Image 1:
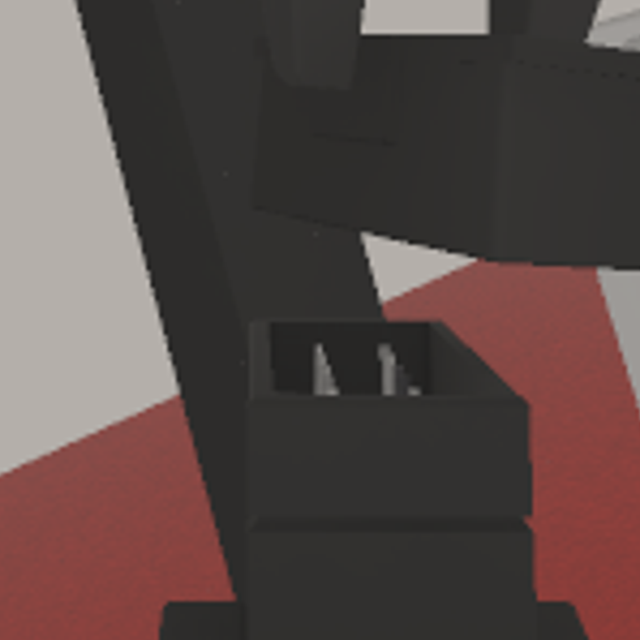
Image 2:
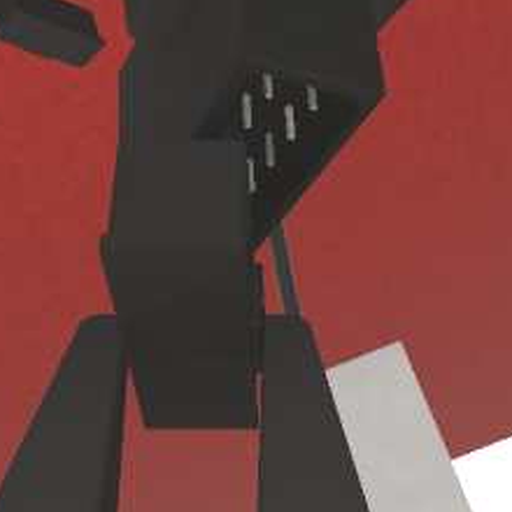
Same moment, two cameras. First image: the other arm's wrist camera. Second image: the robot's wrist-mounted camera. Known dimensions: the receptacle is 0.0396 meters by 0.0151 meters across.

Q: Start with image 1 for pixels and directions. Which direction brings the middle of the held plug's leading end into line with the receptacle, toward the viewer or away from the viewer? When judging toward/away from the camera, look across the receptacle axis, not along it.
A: toward

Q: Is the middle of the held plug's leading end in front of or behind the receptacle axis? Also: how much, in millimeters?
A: behind, 3.2 mm

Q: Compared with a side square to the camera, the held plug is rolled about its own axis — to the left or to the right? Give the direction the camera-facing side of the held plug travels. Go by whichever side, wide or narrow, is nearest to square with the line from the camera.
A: right

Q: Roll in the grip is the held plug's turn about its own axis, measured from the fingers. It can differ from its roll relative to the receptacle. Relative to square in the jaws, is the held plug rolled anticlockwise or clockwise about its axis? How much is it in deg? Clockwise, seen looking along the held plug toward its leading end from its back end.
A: 0°

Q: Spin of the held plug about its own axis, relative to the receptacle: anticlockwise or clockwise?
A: anticlockwise

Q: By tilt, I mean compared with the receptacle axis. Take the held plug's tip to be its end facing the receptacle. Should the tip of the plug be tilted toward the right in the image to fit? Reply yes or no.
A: yes

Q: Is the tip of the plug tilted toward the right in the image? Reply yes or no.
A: no

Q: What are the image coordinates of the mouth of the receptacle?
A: (364, 351)

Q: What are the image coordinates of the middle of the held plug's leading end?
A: (425, 235)

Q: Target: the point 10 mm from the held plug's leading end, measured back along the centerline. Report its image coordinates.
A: (435, 114)

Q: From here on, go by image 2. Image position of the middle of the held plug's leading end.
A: (195, 241)

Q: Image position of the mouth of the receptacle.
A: (240, 181)

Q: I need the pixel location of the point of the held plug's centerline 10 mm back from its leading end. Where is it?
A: (191, 308)

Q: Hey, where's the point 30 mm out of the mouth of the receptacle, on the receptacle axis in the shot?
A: (253, 390)

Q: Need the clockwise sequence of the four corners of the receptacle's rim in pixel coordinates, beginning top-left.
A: (251, 70), (366, 102), (231, 268), (133, 249)

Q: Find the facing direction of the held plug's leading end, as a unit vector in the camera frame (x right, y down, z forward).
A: [0.00, -0.84, 0.55]

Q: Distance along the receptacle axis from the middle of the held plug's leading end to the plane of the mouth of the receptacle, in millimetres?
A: 8.9 mm

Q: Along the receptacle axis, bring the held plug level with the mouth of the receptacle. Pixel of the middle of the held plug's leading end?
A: (193, 184)

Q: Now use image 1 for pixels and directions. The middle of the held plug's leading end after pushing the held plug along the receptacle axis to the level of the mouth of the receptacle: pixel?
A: (428, 347)
